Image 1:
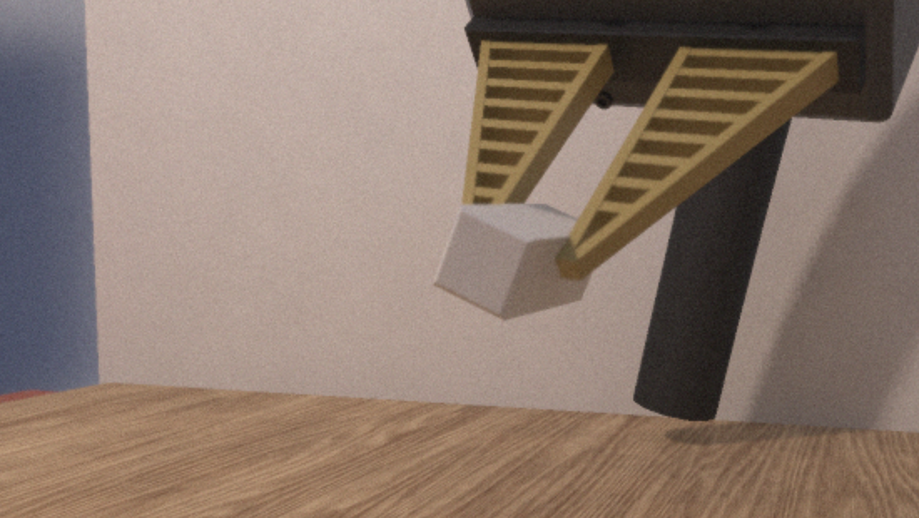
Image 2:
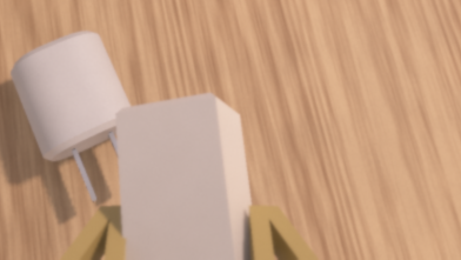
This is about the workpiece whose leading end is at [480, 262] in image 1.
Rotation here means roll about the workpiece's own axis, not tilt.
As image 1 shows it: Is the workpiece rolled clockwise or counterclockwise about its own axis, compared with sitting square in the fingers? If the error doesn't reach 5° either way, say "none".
clockwise
